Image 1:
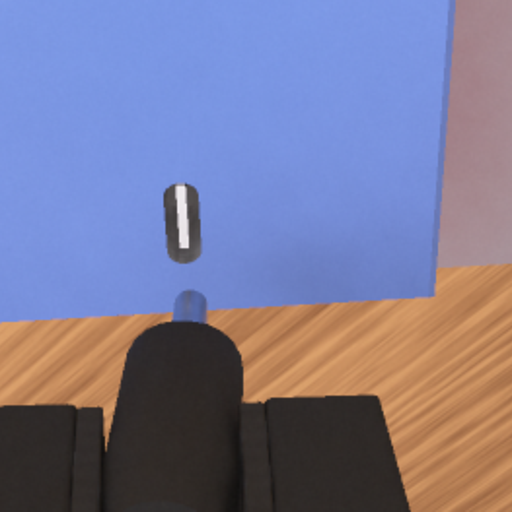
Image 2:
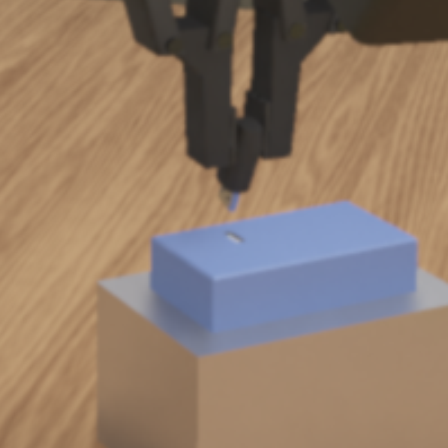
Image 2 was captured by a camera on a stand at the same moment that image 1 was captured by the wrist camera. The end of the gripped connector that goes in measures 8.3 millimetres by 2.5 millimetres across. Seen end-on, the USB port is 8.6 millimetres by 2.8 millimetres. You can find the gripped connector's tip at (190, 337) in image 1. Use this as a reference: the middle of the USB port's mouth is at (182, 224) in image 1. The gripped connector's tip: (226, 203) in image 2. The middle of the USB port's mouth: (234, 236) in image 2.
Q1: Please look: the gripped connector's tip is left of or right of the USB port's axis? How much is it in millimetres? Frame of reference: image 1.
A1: 0.4 mm right
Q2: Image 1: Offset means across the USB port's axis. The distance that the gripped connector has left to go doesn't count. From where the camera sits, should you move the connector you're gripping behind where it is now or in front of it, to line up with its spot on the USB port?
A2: In front
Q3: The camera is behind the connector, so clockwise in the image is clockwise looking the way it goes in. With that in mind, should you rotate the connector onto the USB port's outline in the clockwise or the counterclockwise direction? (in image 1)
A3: Rotate it in the counterclockwise direction.
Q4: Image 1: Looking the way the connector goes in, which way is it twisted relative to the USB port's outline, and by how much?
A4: Clockwise, 2.6°
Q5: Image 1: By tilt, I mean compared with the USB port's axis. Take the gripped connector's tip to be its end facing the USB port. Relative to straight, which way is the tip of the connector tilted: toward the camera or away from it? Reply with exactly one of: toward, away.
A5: away
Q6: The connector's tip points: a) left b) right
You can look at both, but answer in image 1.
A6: b
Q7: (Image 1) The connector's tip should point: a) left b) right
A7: a
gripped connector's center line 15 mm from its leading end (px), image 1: (176, 446)
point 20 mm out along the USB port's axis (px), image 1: (187, 418)
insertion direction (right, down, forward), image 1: [-0.07, -0.57, 0.82]
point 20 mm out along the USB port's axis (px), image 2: (235, 169)
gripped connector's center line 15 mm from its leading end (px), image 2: (239, 159)
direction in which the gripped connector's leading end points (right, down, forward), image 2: [-0.15, 0.87, 0.46]
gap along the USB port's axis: 8.5 mm
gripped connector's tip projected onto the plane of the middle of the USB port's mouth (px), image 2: (225, 232)
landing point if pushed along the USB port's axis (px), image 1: (188, 261)
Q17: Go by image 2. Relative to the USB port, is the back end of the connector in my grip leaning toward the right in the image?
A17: Yes
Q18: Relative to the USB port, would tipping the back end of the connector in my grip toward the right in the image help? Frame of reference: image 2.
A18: No
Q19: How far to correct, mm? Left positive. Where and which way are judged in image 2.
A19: -2.4 mm
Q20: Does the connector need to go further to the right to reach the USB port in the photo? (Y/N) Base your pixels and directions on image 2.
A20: Y
